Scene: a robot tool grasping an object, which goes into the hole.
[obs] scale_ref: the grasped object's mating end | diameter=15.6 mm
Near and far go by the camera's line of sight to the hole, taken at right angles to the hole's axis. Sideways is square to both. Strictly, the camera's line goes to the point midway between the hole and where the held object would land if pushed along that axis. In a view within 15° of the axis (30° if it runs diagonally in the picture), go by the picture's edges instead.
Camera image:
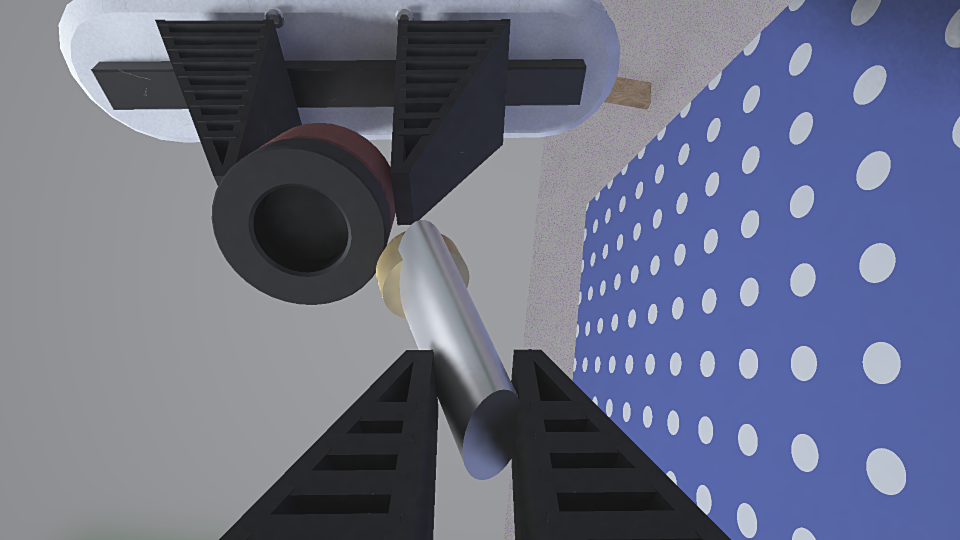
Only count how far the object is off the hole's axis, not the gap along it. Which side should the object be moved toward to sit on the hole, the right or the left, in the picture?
left

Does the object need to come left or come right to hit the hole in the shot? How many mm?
Left, 20 mm

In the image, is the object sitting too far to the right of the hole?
Yes

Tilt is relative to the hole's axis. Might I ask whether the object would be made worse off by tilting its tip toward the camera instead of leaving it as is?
Yes

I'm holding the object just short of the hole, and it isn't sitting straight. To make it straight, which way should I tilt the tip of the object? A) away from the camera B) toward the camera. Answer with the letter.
A

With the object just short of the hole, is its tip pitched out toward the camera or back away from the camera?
Out toward the camera

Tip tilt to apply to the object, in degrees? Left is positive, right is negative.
-21°

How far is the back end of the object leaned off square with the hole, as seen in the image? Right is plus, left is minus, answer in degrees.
21°

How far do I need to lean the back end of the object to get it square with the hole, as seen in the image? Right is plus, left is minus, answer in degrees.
-21°
